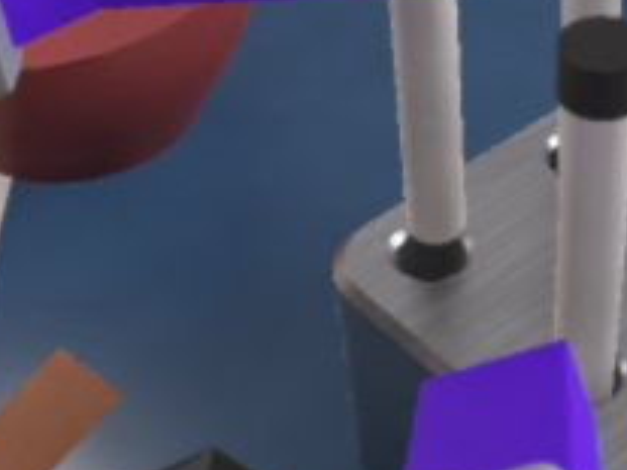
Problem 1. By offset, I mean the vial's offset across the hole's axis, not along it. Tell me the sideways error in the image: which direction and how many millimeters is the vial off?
Right, 1.1 mm
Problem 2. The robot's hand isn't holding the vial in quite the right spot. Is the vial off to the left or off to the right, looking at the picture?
It's off to the right.
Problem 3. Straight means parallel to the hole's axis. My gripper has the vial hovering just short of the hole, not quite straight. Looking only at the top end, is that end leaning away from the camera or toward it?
Away from the camera.
